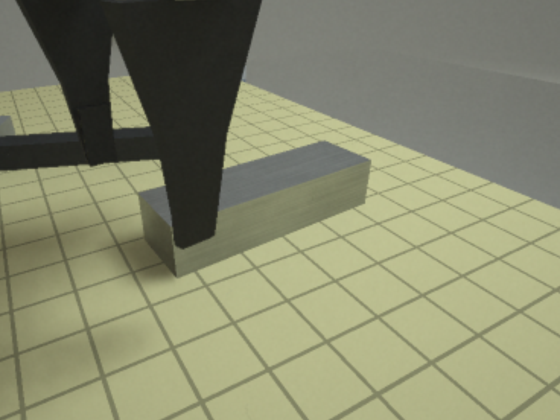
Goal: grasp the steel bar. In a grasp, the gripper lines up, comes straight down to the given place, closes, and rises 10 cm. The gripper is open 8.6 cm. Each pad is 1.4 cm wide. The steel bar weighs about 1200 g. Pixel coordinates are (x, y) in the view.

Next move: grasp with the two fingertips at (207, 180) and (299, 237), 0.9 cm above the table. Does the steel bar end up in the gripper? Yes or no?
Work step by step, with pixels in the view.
Way in: clear.
The fingers overlap it by 2.0 cm from their tips.
Width at the pads: 4.0 cm
Once gripped, the pads press on it head-on.
Weight: about 1200 g
Center of mass: (262, 198), 0.5 cm horizontally from the middle of where it's gripped
The pads can hold that.
Answer: Yes
